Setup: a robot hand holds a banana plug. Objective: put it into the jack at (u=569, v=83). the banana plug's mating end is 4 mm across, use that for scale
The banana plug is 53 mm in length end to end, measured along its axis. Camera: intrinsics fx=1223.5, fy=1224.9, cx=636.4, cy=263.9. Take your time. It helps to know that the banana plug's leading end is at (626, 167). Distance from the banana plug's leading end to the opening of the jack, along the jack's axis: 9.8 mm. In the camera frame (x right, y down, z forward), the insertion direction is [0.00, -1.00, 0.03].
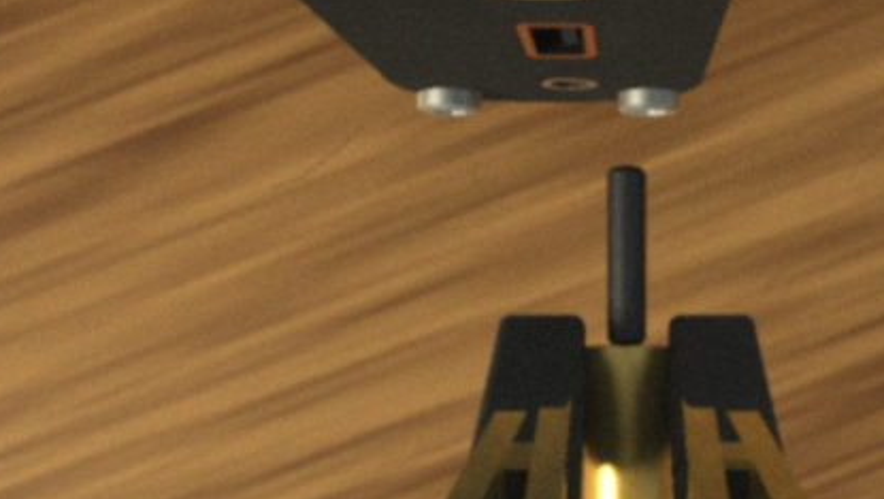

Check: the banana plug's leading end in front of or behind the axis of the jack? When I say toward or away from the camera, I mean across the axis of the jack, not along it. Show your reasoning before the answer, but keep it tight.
Tip at (626, 167), jack at (569, 83)
Gap along the axis ≈ 9.8 mm
Pushed straight in, it lands at (626, 70)
Its miss has a component of 13.1 px toward the viewer
Scale that way ≈ 1.75 px/mm
Offset = 13.1 / 1.75 = 7.5 mm
So: in front
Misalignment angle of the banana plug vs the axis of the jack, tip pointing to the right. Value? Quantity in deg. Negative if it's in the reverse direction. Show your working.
Tip at (626, 167)
30 mm back along its center line: (627, 465)
If it were straight, that would be at (626, 465)
The difference has a component of 0.5 px to the right
At about 9.95 px/mm, that's 0.5 / 9.95 = 0.1 mm
Its tail end leans asin(0.1 / 30) = 0° that way
So: 0
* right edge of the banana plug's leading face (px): (640, 167)
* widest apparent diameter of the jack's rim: 40 px
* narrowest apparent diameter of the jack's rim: 7 px
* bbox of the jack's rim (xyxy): [549, 80, 589, 87]
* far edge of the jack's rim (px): (570, 87)
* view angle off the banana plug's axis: 84 degrees
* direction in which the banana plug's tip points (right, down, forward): [0.00, -1.00, 0.03]
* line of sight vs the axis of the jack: 80 degrees
